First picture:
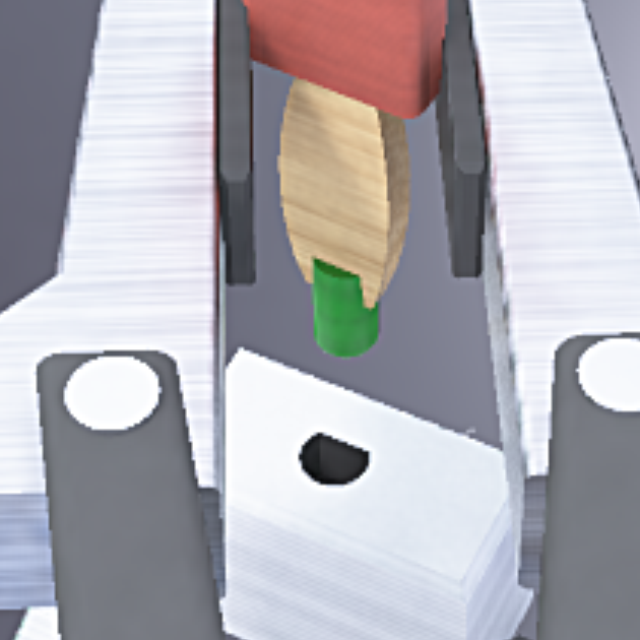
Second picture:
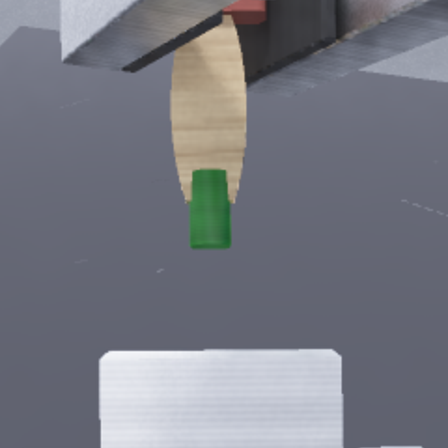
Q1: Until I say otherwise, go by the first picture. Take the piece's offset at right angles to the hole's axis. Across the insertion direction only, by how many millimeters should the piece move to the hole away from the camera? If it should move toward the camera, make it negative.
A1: -1.1 mm
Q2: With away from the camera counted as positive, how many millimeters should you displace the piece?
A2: -1.1 mm
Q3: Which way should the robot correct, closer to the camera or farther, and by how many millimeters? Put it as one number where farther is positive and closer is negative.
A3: -1.1 mm
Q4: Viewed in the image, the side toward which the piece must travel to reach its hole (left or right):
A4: Left
